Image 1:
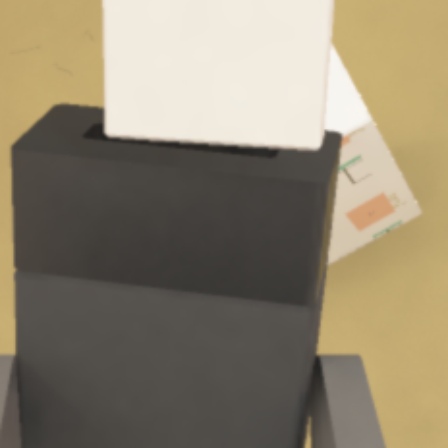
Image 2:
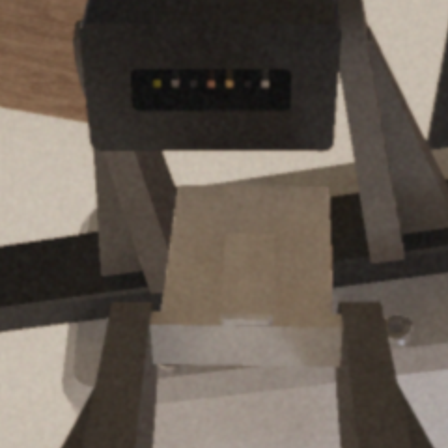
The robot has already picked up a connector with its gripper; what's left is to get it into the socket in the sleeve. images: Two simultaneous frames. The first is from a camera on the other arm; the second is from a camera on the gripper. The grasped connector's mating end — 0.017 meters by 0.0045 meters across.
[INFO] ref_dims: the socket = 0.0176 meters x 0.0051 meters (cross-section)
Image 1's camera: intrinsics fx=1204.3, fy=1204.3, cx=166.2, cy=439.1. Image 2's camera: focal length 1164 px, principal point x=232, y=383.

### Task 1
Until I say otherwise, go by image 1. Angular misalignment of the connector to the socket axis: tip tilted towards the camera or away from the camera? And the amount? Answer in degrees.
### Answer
0 degrees
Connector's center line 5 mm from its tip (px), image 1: x=216, y=72

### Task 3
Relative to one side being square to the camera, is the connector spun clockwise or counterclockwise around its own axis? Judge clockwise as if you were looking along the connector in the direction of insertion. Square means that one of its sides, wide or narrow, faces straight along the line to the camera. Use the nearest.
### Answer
Clockwise

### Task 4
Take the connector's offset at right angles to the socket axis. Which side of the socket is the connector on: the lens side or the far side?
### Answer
the lens side

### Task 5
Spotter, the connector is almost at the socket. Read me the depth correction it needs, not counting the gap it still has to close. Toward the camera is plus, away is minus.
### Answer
-12 mm
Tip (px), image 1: x=214, y=136
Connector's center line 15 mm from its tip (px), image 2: x=249, y=280

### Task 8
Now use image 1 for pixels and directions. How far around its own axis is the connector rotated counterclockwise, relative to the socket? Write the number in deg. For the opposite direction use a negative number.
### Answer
1

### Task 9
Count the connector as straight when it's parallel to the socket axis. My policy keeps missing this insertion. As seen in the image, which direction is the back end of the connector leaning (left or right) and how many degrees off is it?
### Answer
Left, 2 degrees

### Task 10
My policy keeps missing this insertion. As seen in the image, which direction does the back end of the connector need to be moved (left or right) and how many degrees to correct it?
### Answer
Right, 2 degrees
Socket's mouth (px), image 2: x=211, y=90
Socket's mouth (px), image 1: x=182, y=139
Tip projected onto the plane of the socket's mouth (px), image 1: x=211, y=187
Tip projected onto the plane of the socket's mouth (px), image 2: x=252, y=181
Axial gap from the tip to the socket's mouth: 4 mm

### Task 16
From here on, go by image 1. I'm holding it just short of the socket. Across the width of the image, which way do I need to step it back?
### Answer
To the left.

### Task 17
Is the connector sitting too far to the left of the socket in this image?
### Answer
No
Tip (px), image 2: x=253, y=201

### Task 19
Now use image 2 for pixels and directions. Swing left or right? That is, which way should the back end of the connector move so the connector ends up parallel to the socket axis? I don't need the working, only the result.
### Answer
Right

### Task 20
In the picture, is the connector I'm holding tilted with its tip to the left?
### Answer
No

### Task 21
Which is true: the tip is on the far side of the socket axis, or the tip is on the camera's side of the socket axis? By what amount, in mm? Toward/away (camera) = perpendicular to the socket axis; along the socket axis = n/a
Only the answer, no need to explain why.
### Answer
12 mm to the far side

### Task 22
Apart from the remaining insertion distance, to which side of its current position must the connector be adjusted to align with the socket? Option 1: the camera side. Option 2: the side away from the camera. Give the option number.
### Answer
1
